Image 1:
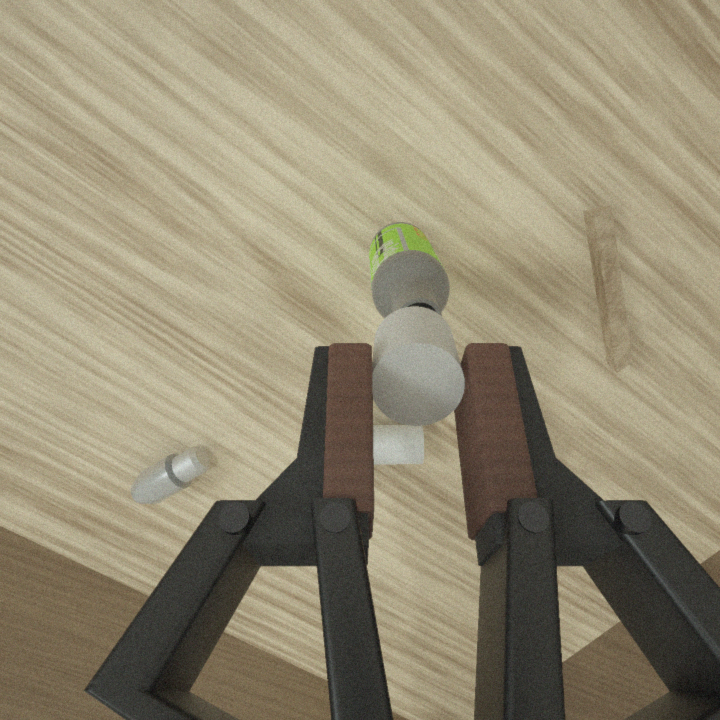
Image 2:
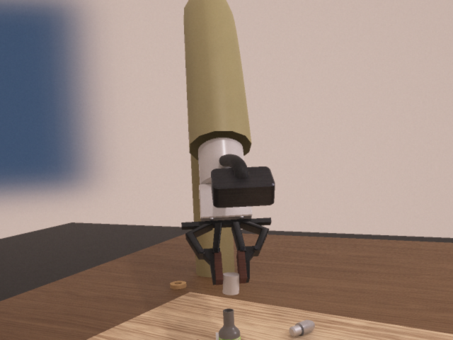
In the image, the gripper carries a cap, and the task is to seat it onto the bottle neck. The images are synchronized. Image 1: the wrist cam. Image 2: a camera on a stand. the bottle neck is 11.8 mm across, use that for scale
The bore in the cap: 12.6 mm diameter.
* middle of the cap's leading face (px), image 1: [413, 343]
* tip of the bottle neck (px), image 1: [419, 320]
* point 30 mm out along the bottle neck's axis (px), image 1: [434, 371]
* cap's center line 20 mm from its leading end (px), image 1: [417, 385]
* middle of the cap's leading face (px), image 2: [230, 292]
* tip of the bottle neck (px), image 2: [228, 310]
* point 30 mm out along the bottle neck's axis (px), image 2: [227, 282]
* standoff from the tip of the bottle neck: 19.5 mm
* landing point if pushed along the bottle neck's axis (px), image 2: [231, 310]
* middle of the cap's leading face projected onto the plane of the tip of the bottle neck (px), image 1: [406, 313]
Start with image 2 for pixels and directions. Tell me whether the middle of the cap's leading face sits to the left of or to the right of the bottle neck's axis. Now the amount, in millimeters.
right, 3.5 mm
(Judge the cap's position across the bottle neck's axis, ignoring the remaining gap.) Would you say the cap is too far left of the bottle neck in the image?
No
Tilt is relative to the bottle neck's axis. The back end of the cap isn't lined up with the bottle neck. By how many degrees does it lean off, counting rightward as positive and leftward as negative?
+3°
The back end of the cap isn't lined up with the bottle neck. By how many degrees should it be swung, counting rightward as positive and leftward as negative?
-3°
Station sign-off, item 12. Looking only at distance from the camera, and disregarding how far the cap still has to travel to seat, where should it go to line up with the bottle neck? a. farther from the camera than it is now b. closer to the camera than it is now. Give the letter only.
a
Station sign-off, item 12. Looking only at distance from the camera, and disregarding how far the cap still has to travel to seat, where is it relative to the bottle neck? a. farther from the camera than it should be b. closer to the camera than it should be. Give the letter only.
b
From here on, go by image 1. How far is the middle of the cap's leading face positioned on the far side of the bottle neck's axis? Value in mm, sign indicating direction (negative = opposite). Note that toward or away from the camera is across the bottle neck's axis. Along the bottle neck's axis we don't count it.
-2.8
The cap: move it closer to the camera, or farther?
Farther
